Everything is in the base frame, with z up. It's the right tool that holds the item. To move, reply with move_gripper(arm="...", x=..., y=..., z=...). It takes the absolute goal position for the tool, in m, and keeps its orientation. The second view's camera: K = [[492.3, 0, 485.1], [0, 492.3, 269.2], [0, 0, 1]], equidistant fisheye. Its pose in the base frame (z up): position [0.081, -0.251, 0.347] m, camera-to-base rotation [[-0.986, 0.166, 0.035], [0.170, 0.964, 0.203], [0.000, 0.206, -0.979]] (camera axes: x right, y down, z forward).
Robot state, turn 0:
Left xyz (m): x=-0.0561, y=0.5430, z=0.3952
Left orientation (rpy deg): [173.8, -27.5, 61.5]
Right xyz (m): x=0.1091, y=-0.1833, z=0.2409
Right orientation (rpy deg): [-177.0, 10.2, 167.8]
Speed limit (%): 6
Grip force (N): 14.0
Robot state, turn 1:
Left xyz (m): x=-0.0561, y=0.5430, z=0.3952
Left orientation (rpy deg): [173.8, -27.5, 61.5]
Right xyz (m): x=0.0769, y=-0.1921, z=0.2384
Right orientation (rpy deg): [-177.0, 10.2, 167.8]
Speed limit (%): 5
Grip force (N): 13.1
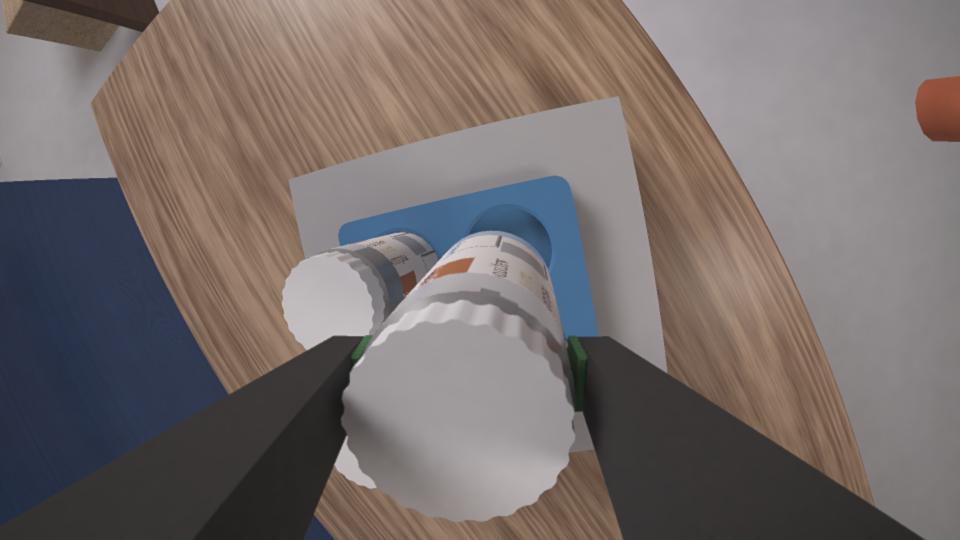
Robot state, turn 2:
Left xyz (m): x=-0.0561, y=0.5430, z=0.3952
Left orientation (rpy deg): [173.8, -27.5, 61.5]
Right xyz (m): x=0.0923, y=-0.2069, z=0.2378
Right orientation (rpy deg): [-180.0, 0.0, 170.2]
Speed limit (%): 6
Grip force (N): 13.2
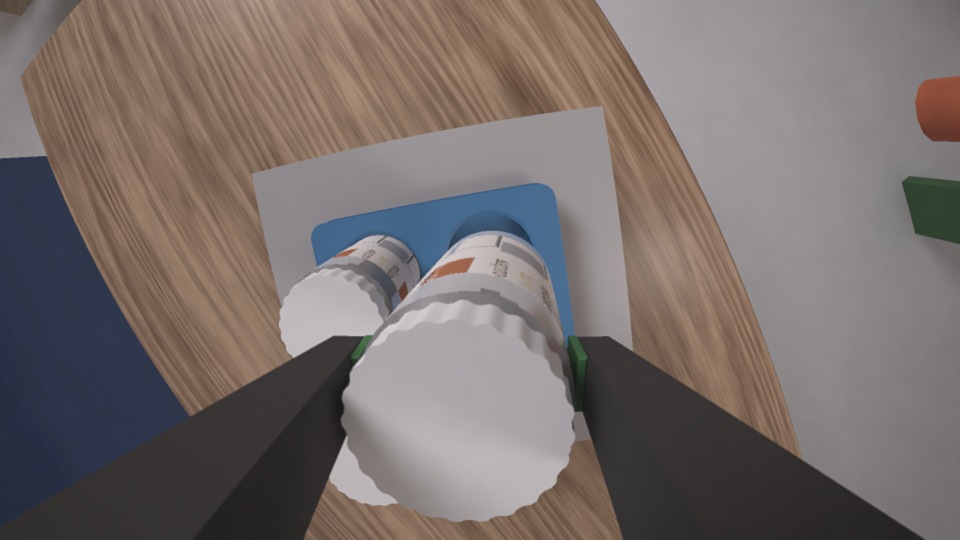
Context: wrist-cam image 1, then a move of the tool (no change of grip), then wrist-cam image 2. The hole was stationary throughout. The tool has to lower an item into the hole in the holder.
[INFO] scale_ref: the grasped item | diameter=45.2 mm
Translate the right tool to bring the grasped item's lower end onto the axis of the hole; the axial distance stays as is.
move_gripper(arm="right", x=0.0927, y=-0.2047, z=0.2378)

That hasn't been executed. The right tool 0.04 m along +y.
move_gripper(arm="right", x=0.0923, y=-0.1669, z=0.2378)
